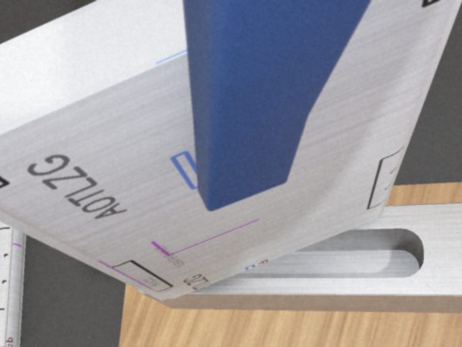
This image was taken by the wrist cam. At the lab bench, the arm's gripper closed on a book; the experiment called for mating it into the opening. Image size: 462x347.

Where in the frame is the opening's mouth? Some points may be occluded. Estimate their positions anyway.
(291, 254)
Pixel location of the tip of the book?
(265, 243)
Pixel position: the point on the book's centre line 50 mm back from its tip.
(247, 198)
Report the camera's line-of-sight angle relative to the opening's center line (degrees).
18°
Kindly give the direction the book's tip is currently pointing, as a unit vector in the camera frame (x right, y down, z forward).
[0.19, 0.26, 0.95]
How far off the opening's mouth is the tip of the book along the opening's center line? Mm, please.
4 mm
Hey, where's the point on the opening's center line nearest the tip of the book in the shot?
(289, 251)
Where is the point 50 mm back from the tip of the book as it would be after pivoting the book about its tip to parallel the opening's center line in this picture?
(228, 190)
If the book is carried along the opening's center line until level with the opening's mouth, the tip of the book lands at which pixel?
(267, 246)
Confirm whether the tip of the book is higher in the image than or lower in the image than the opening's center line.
Higher
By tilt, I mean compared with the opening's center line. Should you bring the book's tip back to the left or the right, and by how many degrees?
The right, 6°
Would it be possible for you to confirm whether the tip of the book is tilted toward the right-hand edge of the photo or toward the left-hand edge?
It is tilted toward the left-hand edge.
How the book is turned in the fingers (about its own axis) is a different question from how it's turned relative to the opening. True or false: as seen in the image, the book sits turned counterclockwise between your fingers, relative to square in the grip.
False
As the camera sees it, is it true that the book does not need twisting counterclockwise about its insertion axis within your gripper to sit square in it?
No
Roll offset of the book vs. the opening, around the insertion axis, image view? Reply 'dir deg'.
ccw 23
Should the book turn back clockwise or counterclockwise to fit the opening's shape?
clockwise
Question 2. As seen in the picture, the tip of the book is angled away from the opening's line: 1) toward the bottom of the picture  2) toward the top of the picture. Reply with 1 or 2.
2
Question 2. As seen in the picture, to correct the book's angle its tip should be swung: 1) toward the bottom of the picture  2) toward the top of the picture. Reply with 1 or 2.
1
